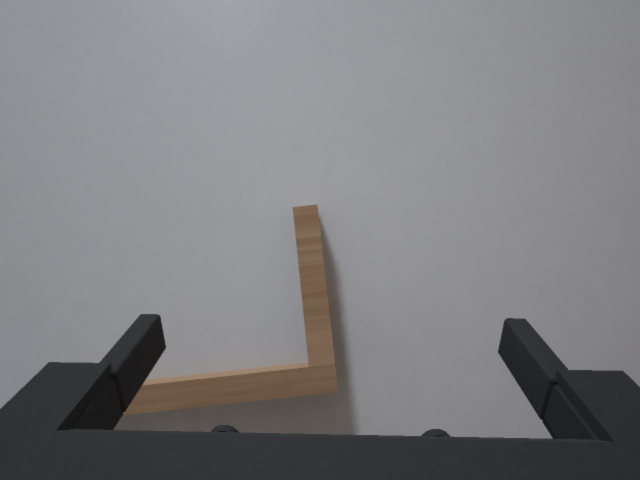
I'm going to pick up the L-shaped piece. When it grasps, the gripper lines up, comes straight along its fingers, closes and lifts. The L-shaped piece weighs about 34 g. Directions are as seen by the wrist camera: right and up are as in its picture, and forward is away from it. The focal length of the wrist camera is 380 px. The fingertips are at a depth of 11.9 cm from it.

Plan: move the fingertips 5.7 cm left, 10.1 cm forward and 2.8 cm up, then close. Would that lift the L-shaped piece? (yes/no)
no

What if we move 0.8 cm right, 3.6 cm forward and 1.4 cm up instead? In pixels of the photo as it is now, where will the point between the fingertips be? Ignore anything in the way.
(346, 278)

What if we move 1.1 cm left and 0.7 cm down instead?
(293, 355)
